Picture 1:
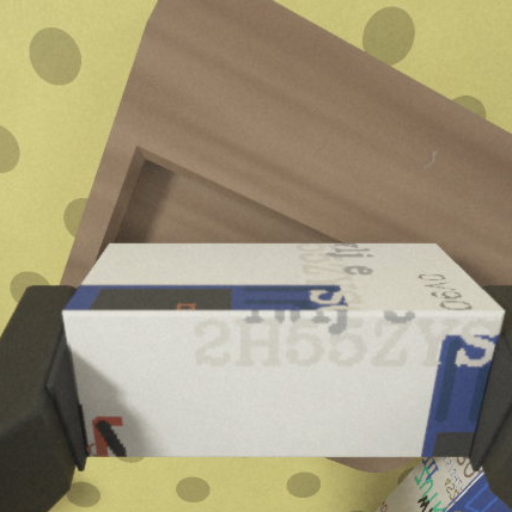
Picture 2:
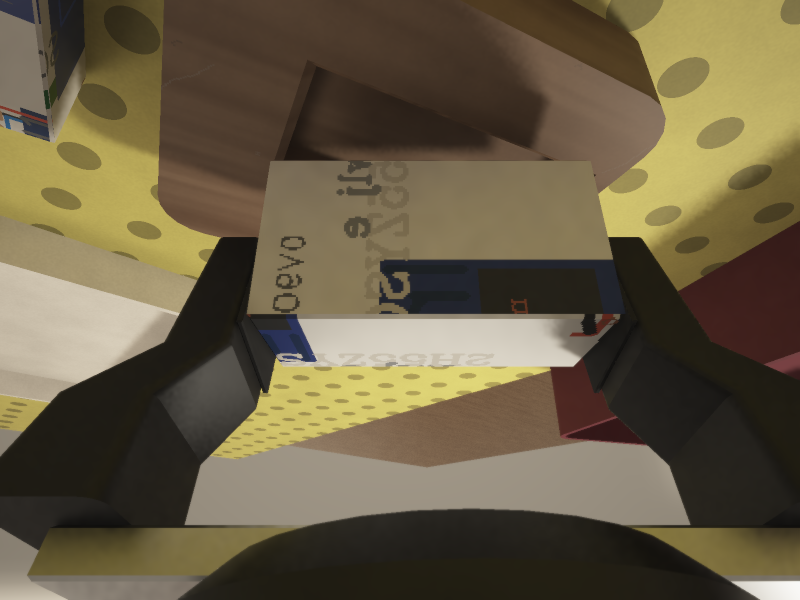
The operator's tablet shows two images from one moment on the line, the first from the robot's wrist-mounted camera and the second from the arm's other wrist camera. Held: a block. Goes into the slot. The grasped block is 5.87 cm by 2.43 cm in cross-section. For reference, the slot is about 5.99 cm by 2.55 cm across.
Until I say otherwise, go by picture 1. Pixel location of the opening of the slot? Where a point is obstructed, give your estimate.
(260, 284)
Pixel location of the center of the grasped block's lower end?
(270, 304)
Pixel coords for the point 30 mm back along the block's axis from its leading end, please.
(280, 384)
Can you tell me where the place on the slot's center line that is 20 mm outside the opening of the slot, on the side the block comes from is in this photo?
(265, 329)
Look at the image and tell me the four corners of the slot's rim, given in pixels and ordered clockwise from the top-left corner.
(143, 160), (420, 289), (356, 385), (99, 279)
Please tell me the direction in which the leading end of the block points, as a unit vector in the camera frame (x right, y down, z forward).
[0.00, -0.47, 0.88]
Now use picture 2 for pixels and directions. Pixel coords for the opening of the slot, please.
(433, 173)
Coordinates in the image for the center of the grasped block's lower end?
(427, 200)
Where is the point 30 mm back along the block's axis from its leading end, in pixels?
(431, 335)
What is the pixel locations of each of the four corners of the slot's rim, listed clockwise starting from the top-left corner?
(315, 73), (582, 177), (511, 239), (281, 168)
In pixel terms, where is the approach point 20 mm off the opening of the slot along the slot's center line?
(436, 250)
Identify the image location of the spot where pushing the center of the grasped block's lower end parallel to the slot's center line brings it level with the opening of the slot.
(426, 170)
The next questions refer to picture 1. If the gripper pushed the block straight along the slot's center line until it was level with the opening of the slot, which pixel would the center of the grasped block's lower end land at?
(268, 288)
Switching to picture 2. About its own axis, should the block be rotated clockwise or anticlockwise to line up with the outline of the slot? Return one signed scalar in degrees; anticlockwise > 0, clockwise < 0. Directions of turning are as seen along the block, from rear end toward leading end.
-25
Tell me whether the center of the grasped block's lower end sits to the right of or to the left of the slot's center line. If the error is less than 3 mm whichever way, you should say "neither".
neither
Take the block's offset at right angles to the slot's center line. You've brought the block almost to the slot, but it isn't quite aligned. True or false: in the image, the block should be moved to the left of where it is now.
False
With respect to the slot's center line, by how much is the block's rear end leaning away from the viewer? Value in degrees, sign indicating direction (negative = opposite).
+2
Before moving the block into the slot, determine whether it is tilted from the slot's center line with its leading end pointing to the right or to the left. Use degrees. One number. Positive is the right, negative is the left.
0
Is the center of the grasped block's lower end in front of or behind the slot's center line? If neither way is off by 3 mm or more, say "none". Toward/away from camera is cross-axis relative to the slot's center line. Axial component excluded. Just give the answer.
none
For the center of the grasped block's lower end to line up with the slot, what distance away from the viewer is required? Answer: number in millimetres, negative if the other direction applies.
+0.9
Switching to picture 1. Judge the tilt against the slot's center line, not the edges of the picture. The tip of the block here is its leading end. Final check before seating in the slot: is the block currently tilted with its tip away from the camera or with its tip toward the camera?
It is tilted with its tip 2° away from the camera.
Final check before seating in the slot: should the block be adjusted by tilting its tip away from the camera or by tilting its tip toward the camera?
It should be adjusted by tilting its tip 2° toward the camera.
